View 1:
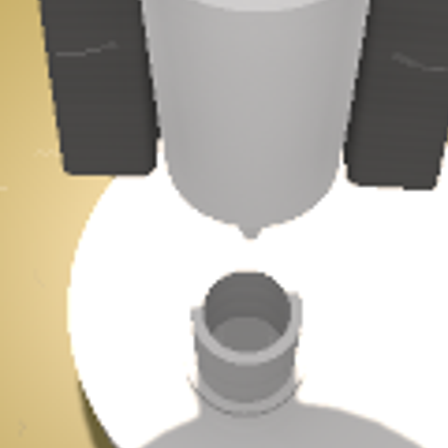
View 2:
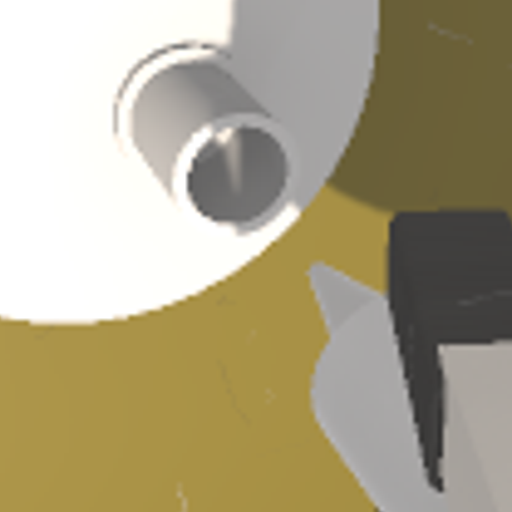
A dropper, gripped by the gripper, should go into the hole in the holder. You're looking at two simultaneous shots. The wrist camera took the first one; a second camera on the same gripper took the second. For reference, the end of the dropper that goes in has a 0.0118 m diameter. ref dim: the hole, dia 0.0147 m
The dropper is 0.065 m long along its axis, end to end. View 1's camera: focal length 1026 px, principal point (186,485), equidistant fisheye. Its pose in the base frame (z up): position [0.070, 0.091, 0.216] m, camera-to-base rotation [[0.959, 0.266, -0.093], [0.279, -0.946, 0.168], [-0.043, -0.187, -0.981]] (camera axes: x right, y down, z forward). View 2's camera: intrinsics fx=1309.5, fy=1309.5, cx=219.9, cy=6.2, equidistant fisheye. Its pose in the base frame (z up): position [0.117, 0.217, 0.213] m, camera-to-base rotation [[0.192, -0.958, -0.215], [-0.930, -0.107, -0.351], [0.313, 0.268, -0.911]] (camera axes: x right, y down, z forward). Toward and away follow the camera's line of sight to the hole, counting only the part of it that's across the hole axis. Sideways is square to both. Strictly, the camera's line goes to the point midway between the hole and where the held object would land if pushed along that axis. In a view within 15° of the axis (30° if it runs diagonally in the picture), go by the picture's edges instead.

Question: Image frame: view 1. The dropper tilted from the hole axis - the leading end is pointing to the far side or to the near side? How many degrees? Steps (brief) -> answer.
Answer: Leading end at (250,233)
50 mm back along its center line: (254,13)
If it were straight, that would be at (257,14)
The difference has a component of 0.0 px to the near side
At about 8.27 px/mm, that's 0.0 / 8.27 = 0.0 mm
Its rear end leans asin(0.0 / 50) = 0° that way
So: 0°
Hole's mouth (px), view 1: (247,310)
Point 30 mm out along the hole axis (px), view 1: (249,234)
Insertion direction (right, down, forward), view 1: [0.04, 0.19, 0.98]
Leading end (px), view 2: (317,271)
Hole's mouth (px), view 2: (237,176)
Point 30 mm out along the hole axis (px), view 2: (320,272)
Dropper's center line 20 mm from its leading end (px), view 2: (388,354)
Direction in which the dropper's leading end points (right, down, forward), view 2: [-0.31, -0.27, 0.91]
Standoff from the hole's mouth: 29.9 mm
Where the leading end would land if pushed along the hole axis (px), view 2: (236,175)
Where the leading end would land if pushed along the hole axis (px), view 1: (248,309)
